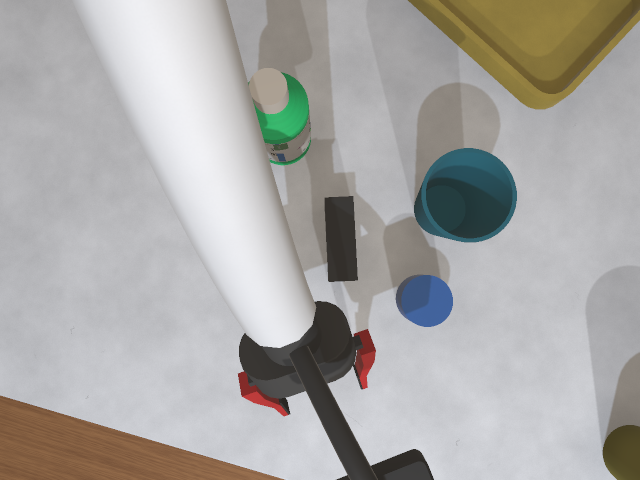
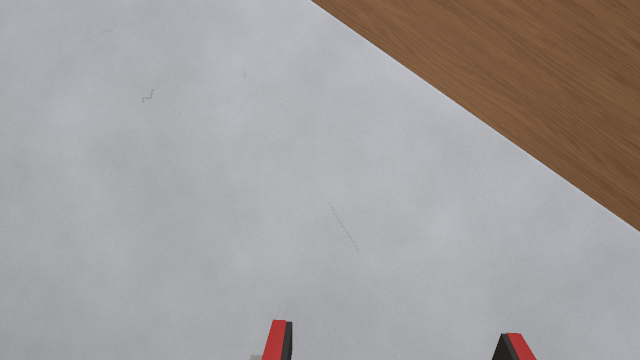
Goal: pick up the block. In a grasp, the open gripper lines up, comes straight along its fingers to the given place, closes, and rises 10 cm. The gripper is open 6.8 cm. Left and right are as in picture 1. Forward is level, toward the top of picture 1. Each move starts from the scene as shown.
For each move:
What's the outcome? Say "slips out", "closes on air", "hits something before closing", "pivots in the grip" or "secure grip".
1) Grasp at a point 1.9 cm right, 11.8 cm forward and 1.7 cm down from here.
secure grip
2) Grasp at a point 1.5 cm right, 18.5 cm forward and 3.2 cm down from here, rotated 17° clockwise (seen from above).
hits something before closing
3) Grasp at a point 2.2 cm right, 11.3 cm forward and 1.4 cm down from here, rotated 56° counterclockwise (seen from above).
hits something before closing
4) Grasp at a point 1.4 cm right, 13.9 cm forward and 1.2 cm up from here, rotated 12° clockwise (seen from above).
closes on air
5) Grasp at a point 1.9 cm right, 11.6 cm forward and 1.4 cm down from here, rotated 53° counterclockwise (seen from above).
hits something before closing
